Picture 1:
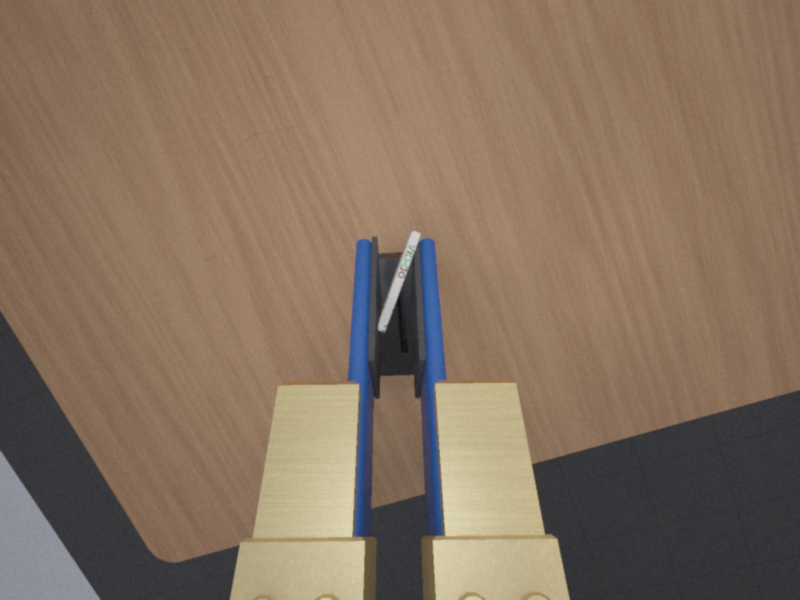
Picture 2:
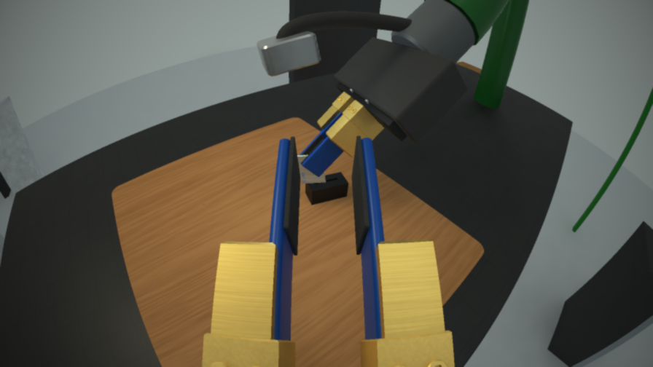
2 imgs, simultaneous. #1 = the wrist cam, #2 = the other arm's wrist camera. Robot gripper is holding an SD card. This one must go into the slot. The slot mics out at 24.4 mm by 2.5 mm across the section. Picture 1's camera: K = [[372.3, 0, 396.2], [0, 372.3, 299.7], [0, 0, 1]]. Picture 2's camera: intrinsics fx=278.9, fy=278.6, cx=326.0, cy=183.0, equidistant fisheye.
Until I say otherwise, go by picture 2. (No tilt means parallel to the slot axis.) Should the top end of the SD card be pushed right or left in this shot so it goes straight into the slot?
Right.
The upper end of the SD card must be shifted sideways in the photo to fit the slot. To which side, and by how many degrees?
Right, 8.3°
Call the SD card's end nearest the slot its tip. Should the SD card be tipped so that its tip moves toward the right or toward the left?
Its tip should move toward the left.
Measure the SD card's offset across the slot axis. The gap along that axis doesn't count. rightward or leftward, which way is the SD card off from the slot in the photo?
leftward
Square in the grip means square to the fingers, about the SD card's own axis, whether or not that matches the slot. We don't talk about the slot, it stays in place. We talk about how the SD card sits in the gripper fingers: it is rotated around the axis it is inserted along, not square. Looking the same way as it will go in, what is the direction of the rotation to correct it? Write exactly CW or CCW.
CCW
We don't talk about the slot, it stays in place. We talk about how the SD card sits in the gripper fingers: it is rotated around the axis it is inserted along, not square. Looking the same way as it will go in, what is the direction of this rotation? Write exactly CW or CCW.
CW
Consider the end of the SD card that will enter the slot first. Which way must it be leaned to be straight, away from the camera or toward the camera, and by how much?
Away from the camera, 3.4°
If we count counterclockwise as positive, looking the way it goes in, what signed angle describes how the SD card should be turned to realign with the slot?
24.3°
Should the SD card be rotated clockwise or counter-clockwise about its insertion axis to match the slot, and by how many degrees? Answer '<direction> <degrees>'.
counter-clockwise 24.3
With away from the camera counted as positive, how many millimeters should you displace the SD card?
6 mm
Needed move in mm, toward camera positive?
-6 mm
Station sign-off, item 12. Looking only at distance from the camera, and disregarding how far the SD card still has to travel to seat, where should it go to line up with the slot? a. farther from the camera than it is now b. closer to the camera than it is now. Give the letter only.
a
